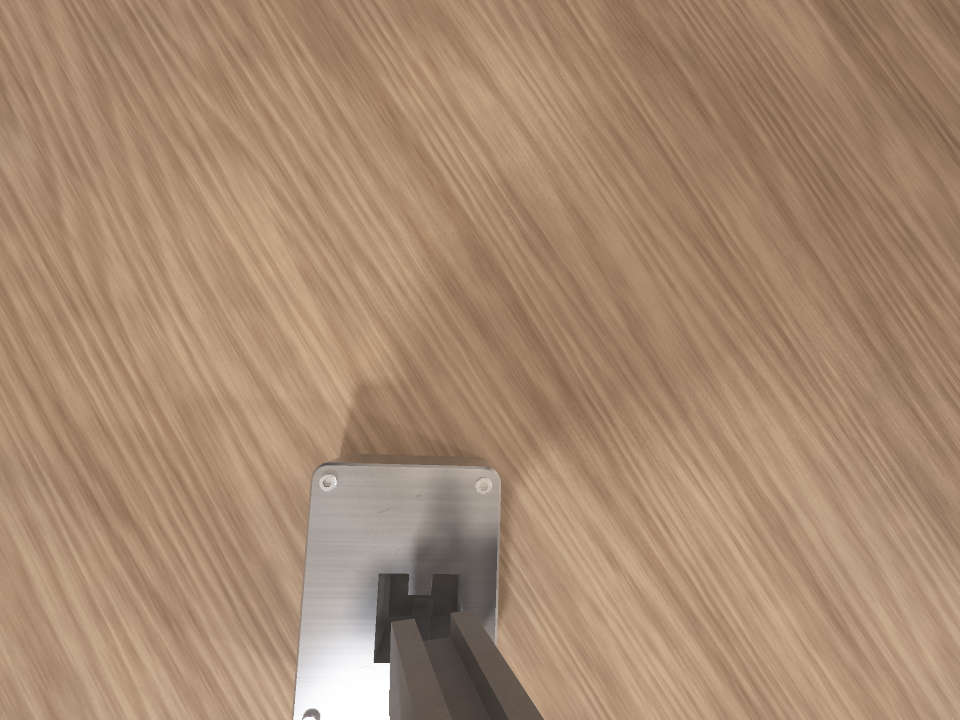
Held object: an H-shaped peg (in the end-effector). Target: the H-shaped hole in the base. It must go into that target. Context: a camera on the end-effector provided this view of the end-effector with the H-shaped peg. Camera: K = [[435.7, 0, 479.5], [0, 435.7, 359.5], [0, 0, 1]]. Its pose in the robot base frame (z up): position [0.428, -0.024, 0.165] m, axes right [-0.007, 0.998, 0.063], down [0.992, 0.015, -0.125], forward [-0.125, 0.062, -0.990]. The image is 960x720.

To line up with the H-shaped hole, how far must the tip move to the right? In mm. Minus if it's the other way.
-5.0
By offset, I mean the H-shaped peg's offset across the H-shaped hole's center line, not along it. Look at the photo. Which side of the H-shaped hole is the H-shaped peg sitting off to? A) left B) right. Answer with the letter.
B
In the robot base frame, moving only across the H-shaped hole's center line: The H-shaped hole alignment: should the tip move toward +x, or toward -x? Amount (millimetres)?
-x, 3.5 mm
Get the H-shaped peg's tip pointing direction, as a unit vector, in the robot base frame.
[-0.03, -0.26, -0.97]
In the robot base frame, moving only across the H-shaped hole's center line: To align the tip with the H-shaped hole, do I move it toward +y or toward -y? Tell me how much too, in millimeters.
-y, 4.7 mm
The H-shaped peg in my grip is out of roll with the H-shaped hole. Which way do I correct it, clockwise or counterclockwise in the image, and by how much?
Clockwise, by 2°.
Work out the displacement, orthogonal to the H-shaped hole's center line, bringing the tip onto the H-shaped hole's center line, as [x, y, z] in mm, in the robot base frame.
[-3.5, -4.7, 0.0]
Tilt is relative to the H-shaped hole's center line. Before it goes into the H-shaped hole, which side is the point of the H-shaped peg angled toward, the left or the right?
It's angled toward the left.
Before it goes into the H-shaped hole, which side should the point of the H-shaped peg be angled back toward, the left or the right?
It should be angled back toward the right.
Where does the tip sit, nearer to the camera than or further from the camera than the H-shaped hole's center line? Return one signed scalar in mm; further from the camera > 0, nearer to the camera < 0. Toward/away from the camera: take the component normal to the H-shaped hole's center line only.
+3.0
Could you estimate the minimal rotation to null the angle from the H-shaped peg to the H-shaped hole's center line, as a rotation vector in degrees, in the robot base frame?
[15, -2, 0]
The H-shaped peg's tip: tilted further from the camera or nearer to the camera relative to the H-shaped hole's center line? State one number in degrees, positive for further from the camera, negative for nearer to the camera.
0
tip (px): (431, 659)
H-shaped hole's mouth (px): (418, 617)
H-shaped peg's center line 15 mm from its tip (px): (446, 697)
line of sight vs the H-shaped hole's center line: 24 degrees
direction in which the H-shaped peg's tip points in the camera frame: [-0.32, 0.08, 0.94]
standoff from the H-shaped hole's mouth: 14.8 mm
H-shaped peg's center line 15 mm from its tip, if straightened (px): (428, 697)
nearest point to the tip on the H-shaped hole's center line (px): (413, 644)
